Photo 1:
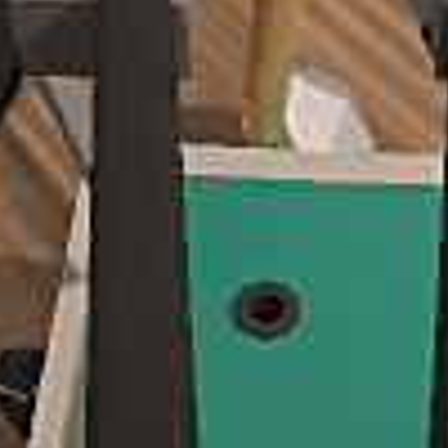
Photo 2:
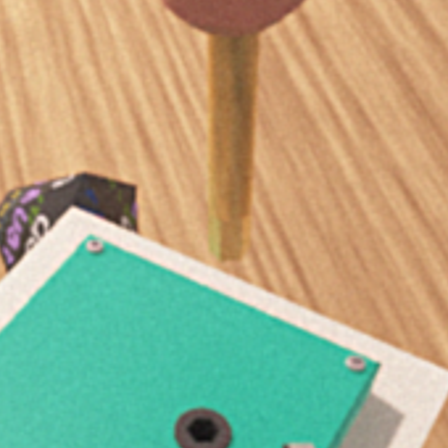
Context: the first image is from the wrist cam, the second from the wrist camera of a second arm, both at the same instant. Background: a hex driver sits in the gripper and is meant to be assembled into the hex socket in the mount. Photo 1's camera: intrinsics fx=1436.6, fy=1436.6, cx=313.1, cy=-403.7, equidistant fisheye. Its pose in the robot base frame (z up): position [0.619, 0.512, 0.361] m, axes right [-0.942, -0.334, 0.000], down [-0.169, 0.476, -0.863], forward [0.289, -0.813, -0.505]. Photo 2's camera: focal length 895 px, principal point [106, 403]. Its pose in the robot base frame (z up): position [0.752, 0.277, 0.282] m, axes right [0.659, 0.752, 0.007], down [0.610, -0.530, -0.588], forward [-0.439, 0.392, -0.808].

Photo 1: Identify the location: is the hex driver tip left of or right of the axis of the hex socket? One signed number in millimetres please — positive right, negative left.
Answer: 0.6
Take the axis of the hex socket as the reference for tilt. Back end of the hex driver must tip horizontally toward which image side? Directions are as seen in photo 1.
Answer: Left
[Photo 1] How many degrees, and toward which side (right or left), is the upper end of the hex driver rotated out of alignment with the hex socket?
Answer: 6° to the right
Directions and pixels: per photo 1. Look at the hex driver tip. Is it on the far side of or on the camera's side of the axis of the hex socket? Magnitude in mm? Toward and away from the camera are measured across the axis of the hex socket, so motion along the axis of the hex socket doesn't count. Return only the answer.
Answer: Far side, 0.4 mm
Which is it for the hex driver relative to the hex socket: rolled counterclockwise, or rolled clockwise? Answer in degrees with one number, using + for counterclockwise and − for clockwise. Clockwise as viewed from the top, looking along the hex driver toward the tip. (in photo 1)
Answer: 3
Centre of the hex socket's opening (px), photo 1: [266, 307]
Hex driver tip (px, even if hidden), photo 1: [261, 130]
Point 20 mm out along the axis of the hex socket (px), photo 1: [263, 253]
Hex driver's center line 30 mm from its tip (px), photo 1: [276, 9]
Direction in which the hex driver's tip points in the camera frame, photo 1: [-0.10, 0.87, 0.49]
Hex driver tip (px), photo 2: [228, 250]
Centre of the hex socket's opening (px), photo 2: [203, 430]
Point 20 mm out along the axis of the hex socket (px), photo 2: [211, 377]
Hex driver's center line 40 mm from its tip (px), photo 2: [233, 43]
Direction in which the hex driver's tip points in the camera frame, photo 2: [0.09, 0.61, 0.79]
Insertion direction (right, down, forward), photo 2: [-0.01, 0.59, 0.81]
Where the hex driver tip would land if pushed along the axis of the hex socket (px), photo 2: [199, 430]
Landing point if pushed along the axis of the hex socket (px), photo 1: [269, 306]
